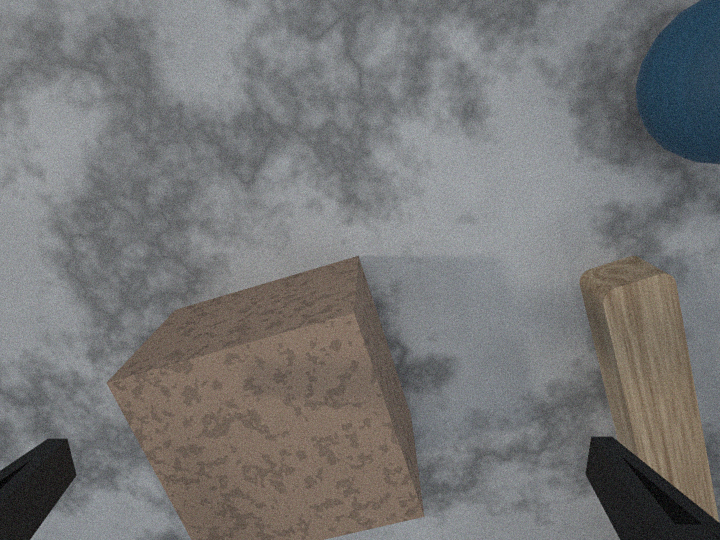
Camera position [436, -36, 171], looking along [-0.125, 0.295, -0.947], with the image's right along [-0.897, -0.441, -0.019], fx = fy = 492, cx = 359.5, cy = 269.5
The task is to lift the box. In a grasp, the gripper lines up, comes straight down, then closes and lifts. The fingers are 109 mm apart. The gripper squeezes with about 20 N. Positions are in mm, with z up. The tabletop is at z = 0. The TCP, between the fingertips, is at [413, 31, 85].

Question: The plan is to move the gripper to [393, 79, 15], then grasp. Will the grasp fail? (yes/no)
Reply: no

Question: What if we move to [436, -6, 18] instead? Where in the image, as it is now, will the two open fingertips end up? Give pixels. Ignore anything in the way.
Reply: [154, 198] and [501, 193]

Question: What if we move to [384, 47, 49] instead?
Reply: [220, 450] and [588, 449]

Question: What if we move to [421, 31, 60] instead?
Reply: [99, 378] and [519, 375]

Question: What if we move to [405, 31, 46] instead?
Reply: [176, 376] and [554, 373]

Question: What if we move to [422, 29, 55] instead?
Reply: [107, 361] and [516, 358]

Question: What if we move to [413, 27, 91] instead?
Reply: [61, 460] and [612, 459]
